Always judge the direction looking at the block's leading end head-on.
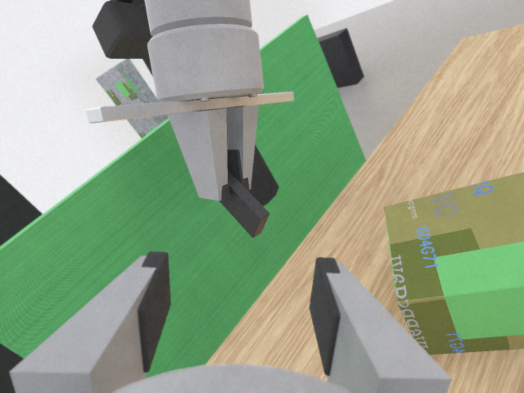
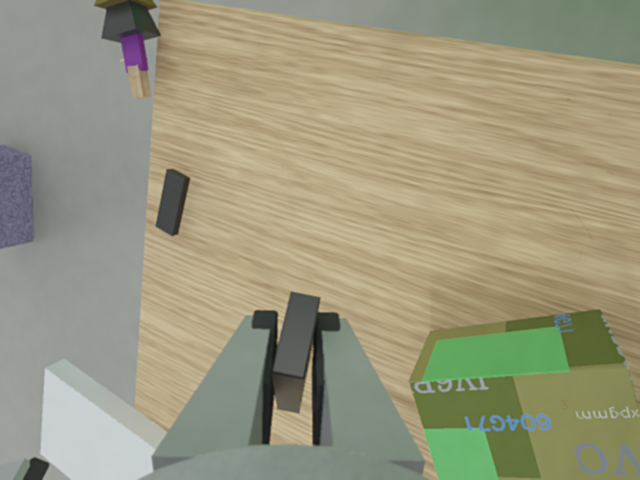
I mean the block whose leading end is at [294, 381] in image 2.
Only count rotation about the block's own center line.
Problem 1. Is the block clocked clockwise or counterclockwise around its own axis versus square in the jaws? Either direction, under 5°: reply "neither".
Counterclockwise

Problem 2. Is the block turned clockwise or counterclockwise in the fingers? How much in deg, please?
Counterclockwise, 9.9°
